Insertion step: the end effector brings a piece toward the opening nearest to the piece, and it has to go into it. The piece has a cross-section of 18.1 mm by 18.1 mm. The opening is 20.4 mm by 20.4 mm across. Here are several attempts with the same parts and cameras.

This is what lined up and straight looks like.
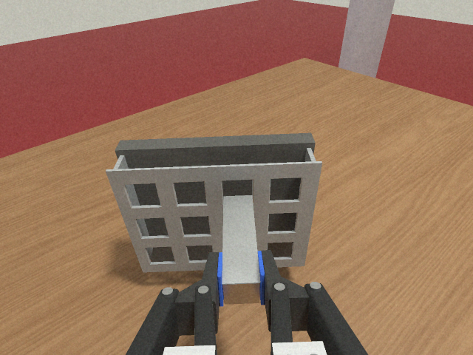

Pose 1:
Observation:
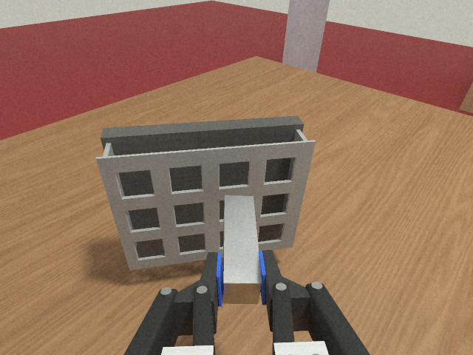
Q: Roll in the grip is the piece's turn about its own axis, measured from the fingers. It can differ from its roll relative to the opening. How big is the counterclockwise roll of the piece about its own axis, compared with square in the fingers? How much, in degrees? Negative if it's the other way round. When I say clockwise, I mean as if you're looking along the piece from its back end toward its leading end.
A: -5
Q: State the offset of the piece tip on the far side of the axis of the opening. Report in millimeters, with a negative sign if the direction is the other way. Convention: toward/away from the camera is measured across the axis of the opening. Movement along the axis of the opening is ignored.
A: 8.8
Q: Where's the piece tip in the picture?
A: [238, 205]
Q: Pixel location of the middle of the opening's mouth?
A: [234, 175]

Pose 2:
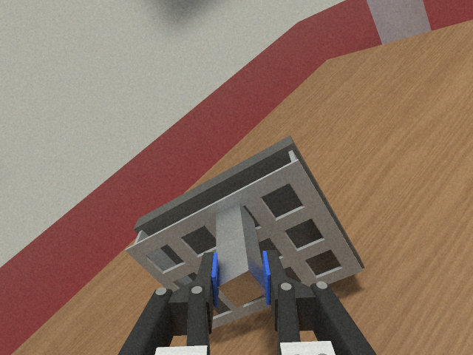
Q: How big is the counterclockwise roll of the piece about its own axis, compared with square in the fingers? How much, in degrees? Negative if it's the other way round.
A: 31
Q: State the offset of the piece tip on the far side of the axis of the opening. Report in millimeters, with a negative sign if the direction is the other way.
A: -5.7
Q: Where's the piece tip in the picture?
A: [235, 217]
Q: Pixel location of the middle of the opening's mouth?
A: [240, 223]
